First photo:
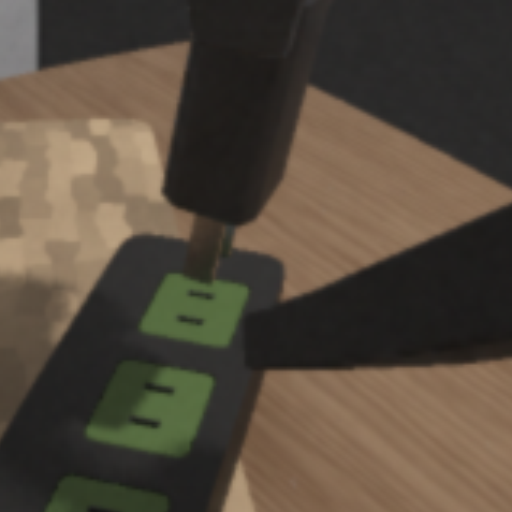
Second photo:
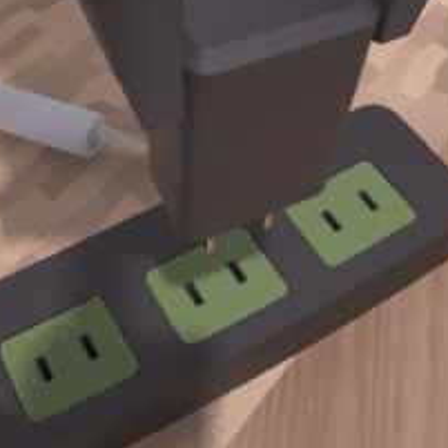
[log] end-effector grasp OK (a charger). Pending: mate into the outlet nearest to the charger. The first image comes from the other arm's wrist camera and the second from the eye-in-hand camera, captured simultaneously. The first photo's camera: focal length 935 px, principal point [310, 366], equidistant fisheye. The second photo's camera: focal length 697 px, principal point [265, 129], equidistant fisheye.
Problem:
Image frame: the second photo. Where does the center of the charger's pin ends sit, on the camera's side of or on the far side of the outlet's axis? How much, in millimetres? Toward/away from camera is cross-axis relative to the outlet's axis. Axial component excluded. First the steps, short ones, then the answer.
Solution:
The second photo: leading end at [231, 227], outlet at [215, 282]
The first photo: leading end at [206, 266], outlet at [151, 404]
Let g be the gap along the axis, d the offset away from the second photo's camera, and s the offset to the right in the second photo
s ≈ 4.8 mm
In the second photo it looks 10.6 mm out along the axis: 0.48 g + 0.88 d - 0.02 s = 10.6
In the first photo it looks 29.1 mm out along the axis: 0.76 g + 0.42 d + 0.49 s = 29.1
Solving: g = 40.8 mm, d = -10.1 mm
Final answer: camera's side, 10.1 mm
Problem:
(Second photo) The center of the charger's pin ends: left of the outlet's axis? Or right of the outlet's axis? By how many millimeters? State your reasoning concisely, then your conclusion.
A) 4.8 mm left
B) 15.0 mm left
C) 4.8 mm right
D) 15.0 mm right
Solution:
Leading end at [231, 227], outlet at [215, 282]
Gap along the axis ≈ 40.7 mm
Pushed straight in, it lands at [237, 315]
Its miss has a component of 19.0 px right
Scale that way ≈ 3.93 px/mm
Offset = 19.0 / 3.93 = 4.8 mm
Final answer: C
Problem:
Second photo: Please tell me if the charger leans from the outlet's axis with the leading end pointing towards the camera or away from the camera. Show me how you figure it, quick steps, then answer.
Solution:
If it were straight, the charger would be seen about 33° from end-on
It's seen about 29° from end-on
Its back end leans 33 - 29 = 4° towards the camera, so its leading end points away from the camera
Final answer: away
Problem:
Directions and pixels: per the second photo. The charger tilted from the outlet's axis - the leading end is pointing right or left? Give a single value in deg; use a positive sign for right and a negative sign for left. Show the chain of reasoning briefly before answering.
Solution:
Leading end at [231, 227]
50 mm back along its center line: [253, 60]
If it were straight, that would be at [220, 41]
The difference has a component of 30.9 px right
At about 6.85 px/mm, that's 30.9 / 6.85 = 4.5 mm
Its back end leans asin(4.5 / 50) = 5° that way, so its leading end points left
Final answer: -5
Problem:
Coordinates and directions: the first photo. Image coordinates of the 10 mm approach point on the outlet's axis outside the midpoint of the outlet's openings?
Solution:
[152, 371]
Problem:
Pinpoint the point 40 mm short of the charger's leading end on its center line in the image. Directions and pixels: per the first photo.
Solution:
[246, 89]
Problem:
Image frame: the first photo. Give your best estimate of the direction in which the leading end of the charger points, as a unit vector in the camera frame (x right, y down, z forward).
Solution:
[-0.24, 0.79, 0.57]
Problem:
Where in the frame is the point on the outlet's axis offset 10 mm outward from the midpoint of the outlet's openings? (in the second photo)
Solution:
[213, 263]
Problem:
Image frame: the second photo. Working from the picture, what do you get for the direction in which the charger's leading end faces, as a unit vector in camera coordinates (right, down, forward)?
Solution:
[-0.10, 0.60, 0.80]
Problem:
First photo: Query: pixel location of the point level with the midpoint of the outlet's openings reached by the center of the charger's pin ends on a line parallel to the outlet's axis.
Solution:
[197, 413]
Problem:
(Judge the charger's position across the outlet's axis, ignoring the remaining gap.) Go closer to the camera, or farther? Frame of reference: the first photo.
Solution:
Farther.
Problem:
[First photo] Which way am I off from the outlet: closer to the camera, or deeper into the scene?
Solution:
Closer to the camera.
